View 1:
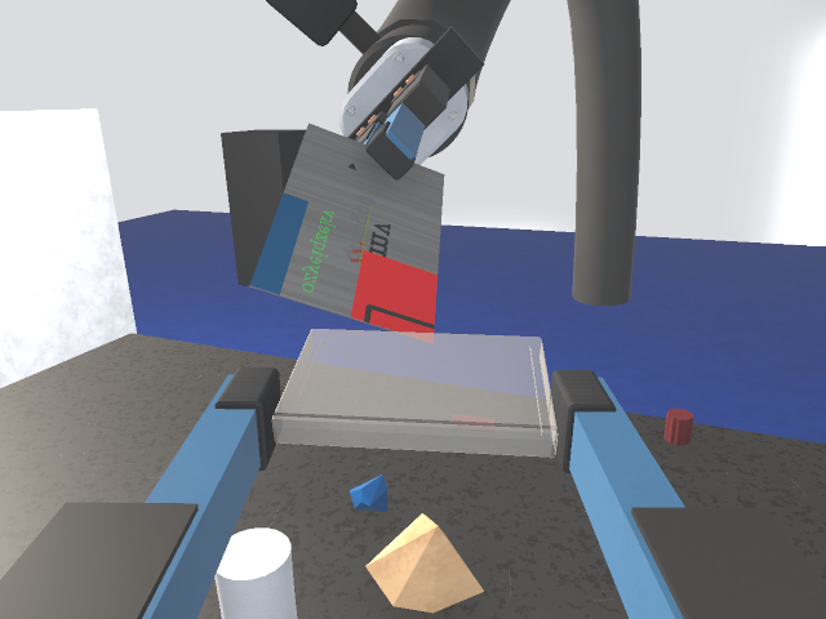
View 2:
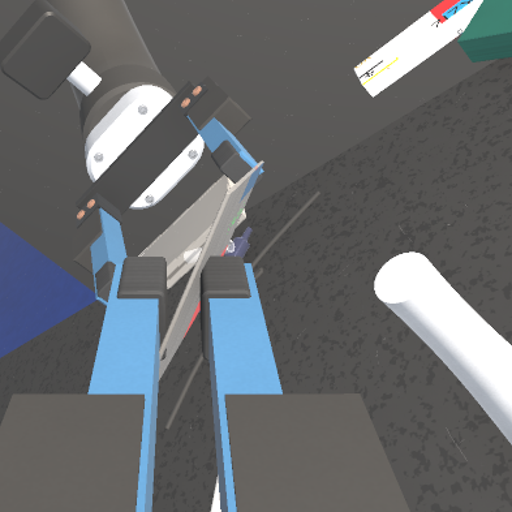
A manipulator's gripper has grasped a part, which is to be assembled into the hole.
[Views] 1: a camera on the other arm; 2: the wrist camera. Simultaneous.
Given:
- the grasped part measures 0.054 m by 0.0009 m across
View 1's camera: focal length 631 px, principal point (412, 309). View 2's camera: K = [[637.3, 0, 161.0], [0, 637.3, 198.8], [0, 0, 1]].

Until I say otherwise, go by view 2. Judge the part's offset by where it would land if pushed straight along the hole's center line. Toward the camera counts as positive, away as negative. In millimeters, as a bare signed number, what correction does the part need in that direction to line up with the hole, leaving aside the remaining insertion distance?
-15.4
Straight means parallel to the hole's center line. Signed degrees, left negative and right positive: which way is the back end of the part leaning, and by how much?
-10°
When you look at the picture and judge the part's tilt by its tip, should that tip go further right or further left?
The tip should go further left.
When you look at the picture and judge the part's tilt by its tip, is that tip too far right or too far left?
The tip is too far right.
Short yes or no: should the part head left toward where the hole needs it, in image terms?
Yes
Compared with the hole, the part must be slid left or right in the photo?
Left
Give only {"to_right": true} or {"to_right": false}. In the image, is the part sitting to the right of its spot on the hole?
{"to_right": true}
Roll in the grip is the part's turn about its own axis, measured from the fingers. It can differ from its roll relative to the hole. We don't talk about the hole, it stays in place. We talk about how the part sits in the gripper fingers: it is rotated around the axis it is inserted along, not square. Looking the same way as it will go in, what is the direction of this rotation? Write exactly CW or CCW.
CW
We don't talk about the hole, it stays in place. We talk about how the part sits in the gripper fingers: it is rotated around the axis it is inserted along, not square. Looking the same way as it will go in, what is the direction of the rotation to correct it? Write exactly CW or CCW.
CCW
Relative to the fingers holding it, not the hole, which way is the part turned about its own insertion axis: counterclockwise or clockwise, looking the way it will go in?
Clockwise
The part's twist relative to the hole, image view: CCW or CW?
CCW
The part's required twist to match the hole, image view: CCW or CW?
CW
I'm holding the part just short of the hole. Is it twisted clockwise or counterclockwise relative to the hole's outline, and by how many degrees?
Counterclockwise, 23 degrees.
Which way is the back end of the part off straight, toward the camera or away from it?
Toward the camera, by 13°.
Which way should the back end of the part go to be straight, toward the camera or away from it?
Away from the camera, by 13°.
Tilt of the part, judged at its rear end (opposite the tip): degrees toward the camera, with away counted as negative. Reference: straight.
13°
